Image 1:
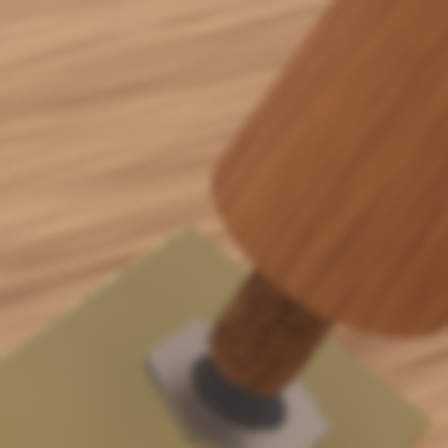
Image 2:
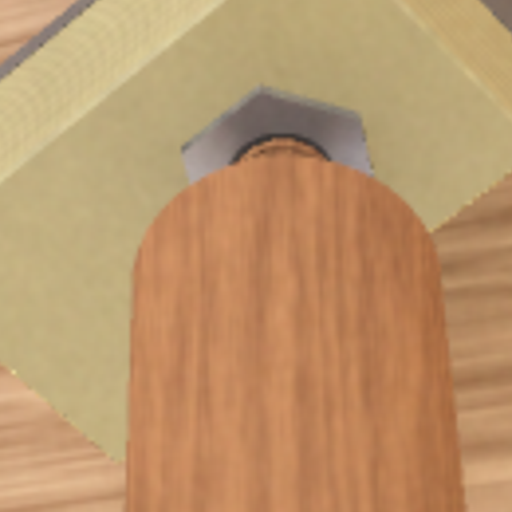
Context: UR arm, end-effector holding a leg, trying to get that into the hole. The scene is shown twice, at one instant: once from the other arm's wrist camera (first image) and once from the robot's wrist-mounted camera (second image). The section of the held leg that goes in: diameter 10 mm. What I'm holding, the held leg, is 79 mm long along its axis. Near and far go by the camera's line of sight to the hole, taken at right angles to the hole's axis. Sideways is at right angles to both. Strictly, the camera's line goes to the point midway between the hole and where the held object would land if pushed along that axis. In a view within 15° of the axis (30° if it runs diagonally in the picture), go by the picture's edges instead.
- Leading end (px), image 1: (248,360)
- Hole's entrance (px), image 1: (239,392)
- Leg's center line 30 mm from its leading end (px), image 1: (404,142)
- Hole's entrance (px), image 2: (281,181)
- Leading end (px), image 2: (282,181)
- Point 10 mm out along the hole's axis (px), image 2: (283,239)
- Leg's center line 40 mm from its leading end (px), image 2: (293,463)
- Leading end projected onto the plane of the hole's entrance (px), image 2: (282,165)
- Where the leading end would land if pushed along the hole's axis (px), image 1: (234,379)
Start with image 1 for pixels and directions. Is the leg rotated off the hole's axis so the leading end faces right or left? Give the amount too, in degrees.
0°
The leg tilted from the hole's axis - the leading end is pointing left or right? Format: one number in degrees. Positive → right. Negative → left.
0
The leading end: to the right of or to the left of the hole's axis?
Left
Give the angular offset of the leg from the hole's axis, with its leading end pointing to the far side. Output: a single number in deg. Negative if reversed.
0
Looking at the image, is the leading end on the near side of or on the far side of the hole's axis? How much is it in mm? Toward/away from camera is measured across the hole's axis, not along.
Far side, 1 mm
